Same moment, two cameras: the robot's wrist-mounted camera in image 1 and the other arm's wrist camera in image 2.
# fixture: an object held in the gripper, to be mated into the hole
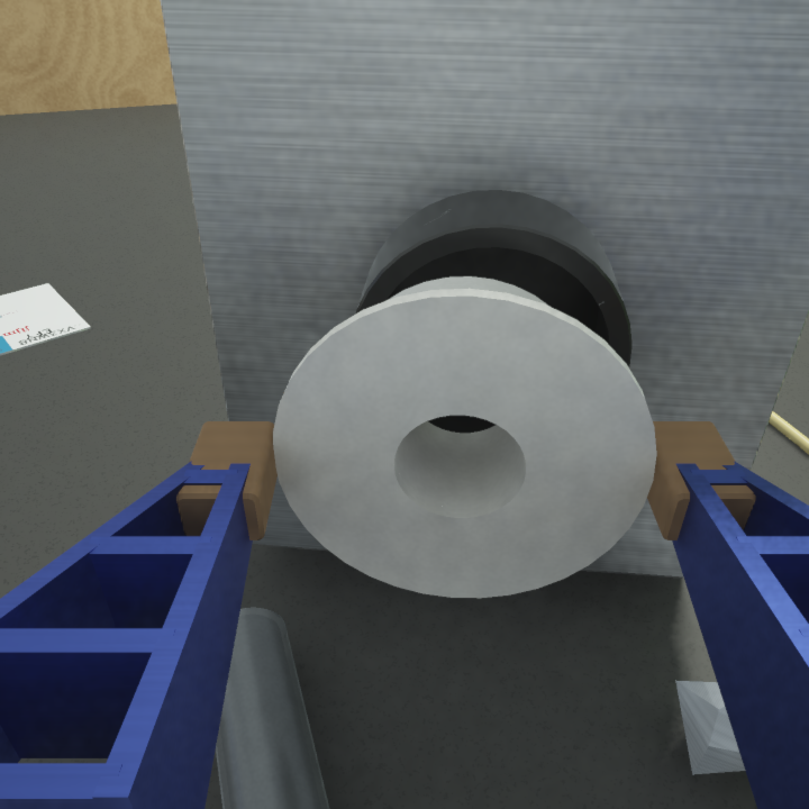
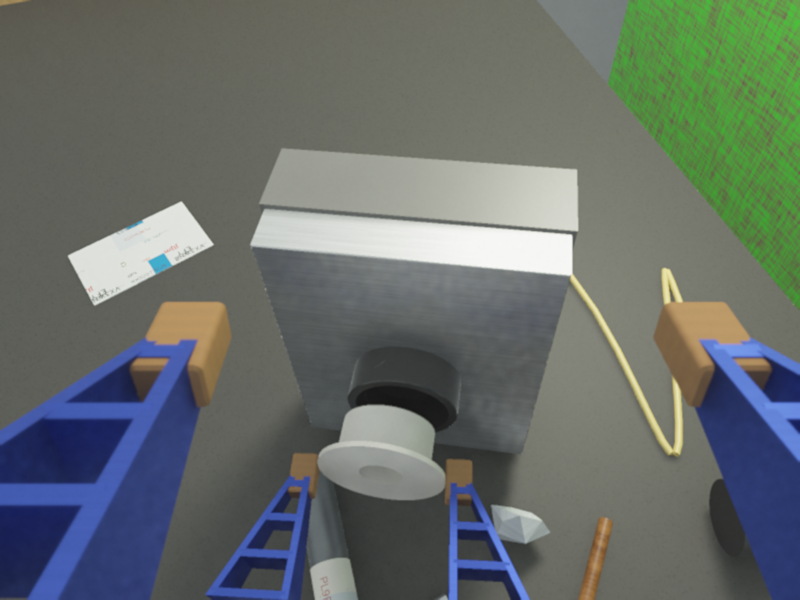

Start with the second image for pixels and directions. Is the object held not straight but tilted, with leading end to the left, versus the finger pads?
no

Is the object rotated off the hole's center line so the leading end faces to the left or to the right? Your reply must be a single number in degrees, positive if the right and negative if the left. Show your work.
Leading end at (389, 427)
20 mm back along its center line: (380, 474)
If it were straight, that would be at (380, 474)
The difference has a component of 0.0 px to the right
At about 2.55 px/mm, that's 0.0 / 2.55 = 0.0 mm
Its rear end leans asin(0.0 / 20) = 0° that way
So: 0

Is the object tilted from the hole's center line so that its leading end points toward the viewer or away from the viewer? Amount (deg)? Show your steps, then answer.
If it were straight, the object would be seen about 65° from end-on
It's seen about 65° from end-on
Its rear end leans 65 - 65 = 0°
So: 0°

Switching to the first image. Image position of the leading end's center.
(463, 387)

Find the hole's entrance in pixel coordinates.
(487, 359)

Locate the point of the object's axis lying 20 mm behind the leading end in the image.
(459, 467)

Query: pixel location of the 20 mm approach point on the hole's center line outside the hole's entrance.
(487, 430)

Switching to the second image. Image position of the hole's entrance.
(401, 409)

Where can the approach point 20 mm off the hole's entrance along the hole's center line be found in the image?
(394, 454)

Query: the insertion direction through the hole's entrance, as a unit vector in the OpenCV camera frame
[0.16, -0.79, 0.60]

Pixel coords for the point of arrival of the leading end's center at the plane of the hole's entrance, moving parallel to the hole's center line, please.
(392, 408)

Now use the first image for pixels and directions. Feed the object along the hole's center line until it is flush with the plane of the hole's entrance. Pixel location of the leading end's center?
(465, 358)
